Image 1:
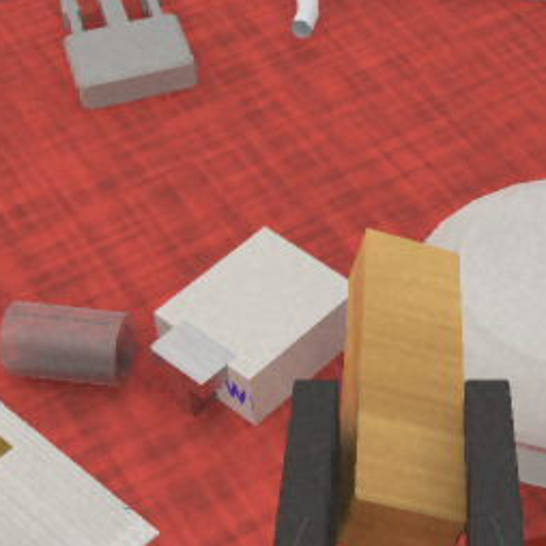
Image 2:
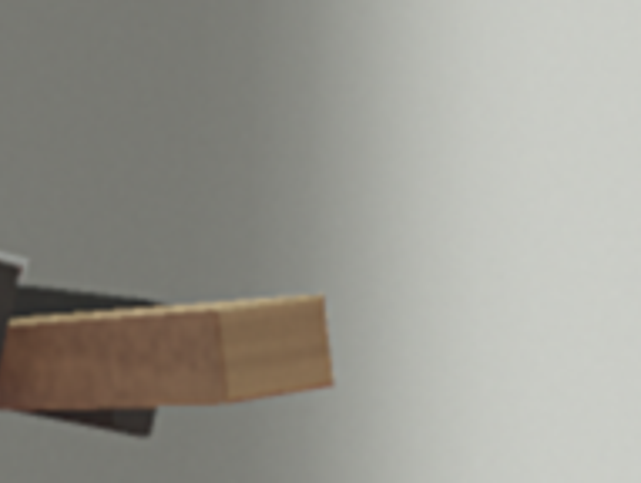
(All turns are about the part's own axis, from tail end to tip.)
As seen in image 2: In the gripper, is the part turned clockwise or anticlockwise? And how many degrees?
18° anticlockwise

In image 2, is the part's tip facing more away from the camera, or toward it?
Toward

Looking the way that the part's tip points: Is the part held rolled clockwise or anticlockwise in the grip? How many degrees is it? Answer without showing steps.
18° clockwise
